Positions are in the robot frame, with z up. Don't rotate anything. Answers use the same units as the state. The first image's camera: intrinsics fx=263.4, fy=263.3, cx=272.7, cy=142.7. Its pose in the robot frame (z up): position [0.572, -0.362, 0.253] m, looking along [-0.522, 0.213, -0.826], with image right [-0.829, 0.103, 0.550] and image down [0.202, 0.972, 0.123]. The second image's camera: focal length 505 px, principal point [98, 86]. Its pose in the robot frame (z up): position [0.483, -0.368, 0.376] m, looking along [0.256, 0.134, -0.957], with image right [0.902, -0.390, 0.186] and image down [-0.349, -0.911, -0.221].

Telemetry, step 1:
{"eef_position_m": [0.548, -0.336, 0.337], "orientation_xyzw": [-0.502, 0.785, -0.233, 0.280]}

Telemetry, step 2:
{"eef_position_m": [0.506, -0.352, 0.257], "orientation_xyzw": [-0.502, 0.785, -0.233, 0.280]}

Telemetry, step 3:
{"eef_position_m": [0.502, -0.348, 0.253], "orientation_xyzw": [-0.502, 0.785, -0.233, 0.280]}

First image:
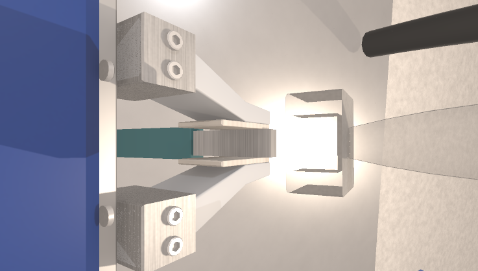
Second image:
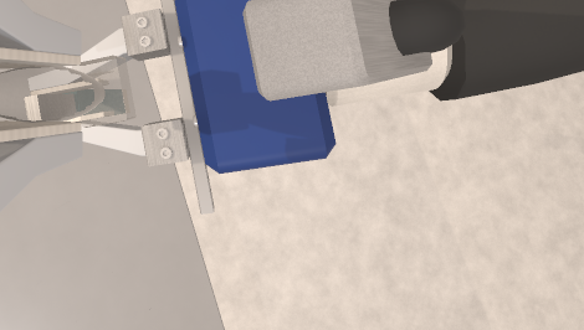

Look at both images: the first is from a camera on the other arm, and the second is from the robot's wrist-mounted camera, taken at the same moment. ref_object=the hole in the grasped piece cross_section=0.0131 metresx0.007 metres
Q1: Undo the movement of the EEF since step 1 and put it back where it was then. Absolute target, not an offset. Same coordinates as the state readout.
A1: [0.548, -0.336, 0.337]
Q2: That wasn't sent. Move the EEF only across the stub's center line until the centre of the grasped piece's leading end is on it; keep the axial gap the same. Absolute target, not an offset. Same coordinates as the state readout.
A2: [0.465, -0.337, 0.230]
